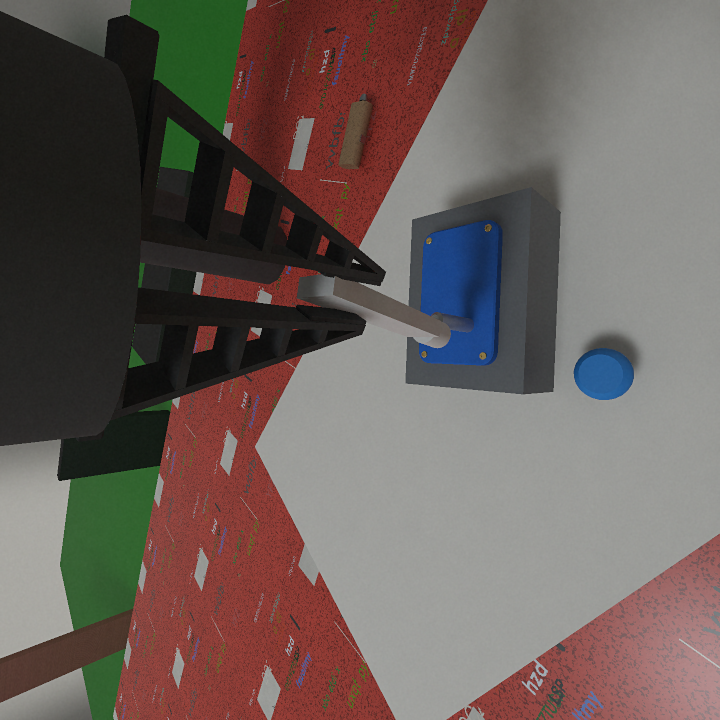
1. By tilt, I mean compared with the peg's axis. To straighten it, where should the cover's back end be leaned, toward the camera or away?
It should be leaned away from the camera.
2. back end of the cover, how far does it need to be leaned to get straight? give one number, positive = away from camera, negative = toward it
+4.0°
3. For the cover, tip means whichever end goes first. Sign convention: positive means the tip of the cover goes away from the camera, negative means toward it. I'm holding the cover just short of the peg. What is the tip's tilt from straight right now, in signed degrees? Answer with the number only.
4.0
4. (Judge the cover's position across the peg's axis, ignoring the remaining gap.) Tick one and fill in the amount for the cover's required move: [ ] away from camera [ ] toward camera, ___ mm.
Away from camera, 8.6 mm
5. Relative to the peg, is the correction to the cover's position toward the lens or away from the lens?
Away from the lens
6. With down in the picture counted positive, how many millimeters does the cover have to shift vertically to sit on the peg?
-7.5 mm
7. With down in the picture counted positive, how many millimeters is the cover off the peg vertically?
7.5 mm
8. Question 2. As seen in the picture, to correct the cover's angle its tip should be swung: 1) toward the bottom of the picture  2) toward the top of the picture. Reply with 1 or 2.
2
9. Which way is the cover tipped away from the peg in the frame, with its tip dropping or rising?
dropping
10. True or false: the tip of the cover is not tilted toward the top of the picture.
True
